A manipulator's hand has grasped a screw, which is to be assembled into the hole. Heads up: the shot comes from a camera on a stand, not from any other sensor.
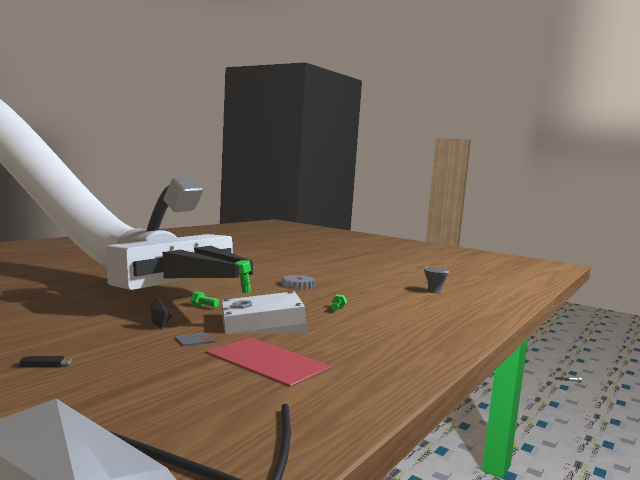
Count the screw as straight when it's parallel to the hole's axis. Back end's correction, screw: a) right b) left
a
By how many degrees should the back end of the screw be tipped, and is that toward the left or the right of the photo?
3°, toward the right.
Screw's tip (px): (246, 291)
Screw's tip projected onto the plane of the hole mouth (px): (247, 304)
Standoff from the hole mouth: 13.7 mm
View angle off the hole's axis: 74 degrees
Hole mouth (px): (242, 302)
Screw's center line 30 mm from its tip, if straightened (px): (244, 263)
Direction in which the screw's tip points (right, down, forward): [0.12, 0.96, 0.25]
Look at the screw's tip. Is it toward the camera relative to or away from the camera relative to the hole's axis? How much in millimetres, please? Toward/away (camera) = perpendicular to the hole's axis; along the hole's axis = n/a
Unclear from this view: somewhere between 19.0 mm toward and 3.0 mm toward. I'd look again from closer, or from another side.
